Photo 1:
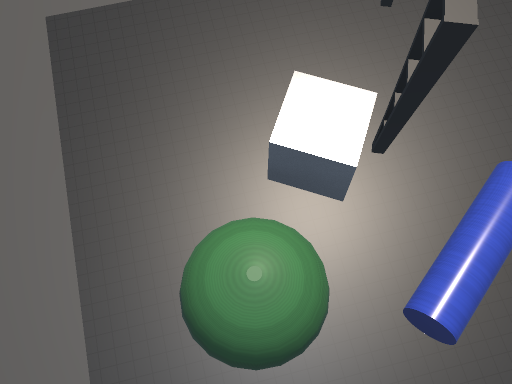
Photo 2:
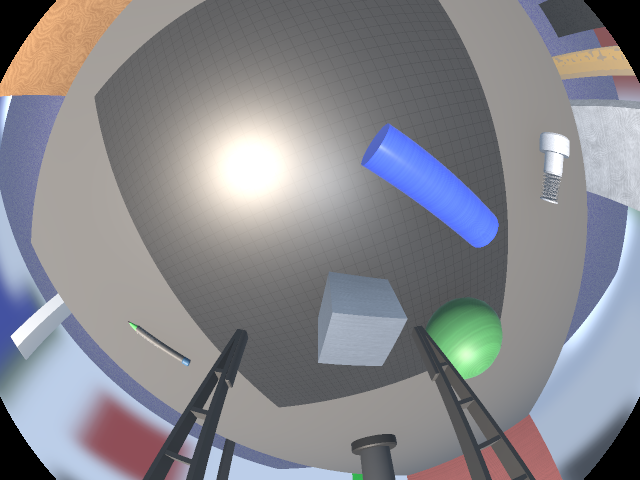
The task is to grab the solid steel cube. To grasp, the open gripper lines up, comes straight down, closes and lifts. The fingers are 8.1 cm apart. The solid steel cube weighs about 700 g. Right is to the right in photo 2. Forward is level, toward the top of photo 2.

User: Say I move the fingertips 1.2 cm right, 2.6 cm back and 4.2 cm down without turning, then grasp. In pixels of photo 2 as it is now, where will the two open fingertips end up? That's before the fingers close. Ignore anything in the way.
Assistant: (285, 319) and (399, 315)

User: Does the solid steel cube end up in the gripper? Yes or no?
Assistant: Yes
